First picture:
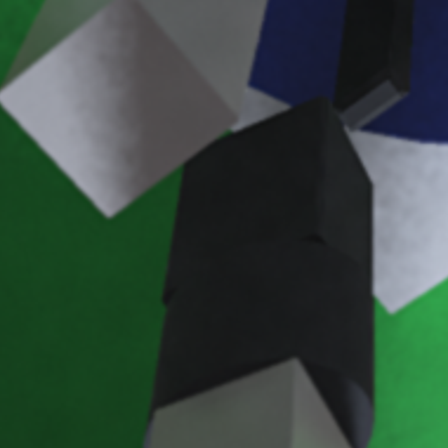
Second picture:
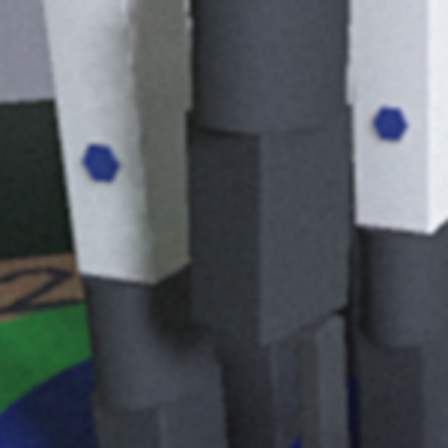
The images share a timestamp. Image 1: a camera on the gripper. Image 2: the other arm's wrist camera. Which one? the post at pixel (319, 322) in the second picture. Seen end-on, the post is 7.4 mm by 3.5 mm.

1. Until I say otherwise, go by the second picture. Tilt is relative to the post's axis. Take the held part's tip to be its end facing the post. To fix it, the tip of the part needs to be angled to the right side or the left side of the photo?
It needs to be angled to the right side.

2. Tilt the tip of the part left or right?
Right

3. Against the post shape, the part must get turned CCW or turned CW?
CCW

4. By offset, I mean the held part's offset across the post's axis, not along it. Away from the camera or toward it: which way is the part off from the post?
toward

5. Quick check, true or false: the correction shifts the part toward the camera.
False

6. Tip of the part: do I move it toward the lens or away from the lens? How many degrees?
Toward the lens, 3.2°

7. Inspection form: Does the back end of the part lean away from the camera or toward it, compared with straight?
The back end leans 3.2° toward the camera.

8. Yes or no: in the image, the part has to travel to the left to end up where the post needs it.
No

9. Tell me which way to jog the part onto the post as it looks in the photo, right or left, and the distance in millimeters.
Right, 5.9 millimeters
